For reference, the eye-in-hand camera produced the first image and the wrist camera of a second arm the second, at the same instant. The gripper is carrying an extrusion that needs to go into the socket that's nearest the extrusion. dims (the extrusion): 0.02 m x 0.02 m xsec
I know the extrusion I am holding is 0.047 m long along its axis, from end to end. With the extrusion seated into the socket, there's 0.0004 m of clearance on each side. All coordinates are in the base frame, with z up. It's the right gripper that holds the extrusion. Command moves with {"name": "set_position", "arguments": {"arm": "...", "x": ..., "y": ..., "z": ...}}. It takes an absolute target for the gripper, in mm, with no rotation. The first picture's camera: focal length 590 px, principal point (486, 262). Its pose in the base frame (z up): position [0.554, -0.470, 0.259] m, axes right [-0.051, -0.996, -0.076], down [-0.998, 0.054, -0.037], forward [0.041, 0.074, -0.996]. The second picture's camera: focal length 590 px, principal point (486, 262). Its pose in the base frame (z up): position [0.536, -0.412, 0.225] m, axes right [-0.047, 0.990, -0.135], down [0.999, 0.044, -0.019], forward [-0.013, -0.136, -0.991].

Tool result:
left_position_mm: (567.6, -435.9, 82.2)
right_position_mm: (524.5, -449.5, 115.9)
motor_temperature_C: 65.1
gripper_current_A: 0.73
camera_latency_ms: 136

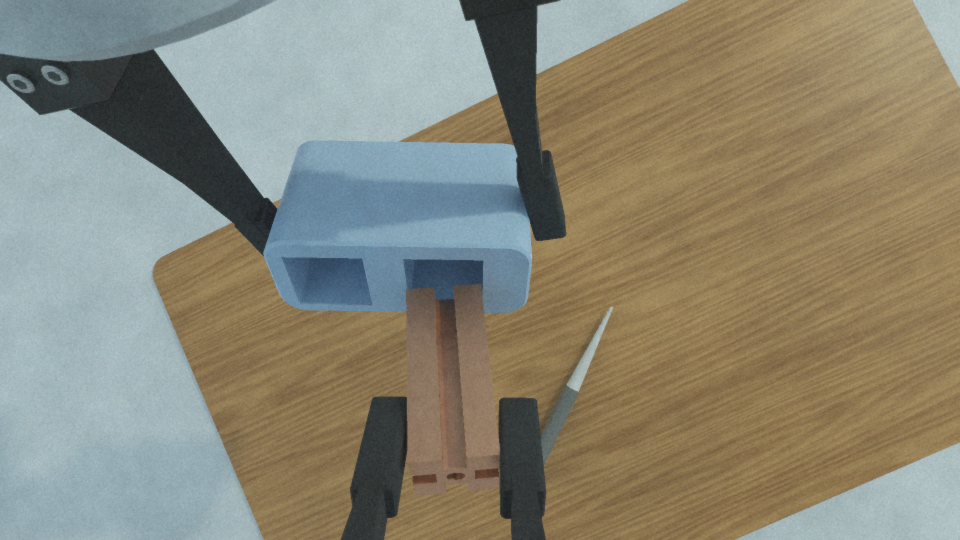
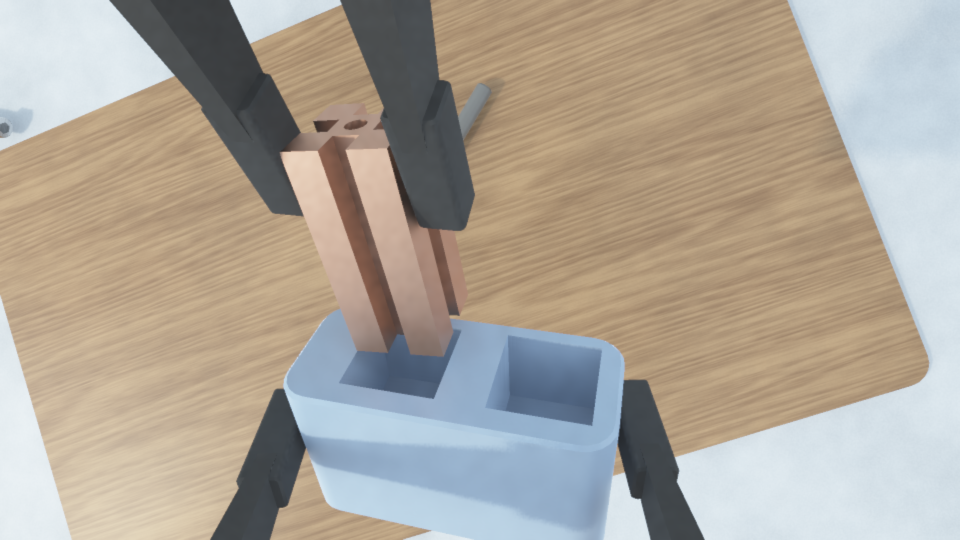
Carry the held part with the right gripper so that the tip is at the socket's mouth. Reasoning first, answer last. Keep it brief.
Now at (524.5, -449.5, 115.9)
Move by (6.8, -0.9, 5.0)
x: 524.5 + 6.8 = 531.3
y: -449.5 - 0.9 = -450.4
z: 115.9 + 5.0 = 120.9
Answer: {"name": "set_position", "arguments": {"arm": "right", "x": 531.3, "y": -450.4, "z": 120.9}}
